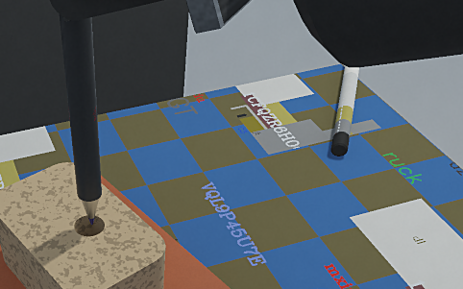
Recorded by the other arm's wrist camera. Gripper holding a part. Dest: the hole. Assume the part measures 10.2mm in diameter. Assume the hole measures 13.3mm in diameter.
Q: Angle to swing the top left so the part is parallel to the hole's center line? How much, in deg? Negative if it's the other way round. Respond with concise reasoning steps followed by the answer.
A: Leading end at [91, 223]
50 mm back along its center line: [84, 124]
If it were straight, that would be at [83, 124]
The difference has a component of 0.2 px right
At about 2.71 px/mm, that's 0.2 / 2.71 = 0.1 mm
Its top leans asin(0.1 / 50) = 0° that way
=> 0
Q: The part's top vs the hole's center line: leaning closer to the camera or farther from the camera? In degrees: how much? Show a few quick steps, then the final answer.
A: Leading end at [91, 223]
50 mm back along its center line: [84, 124]
If it were straight, that would be at [83, 124]
The difference has a component of 0.2 px farther from the camera
At about 1.57 px/mm, that's 0.2 / 1.57 = 0.1 mm
Its top leans asin(0.1 / 50) = 0° that way
=> 0°
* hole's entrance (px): [89, 225]
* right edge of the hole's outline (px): [104, 224]
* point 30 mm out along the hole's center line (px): [84, 170]
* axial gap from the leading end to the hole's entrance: 0.2 mm
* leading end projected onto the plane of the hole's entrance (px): [91, 224]
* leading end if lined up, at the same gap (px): [89, 225]
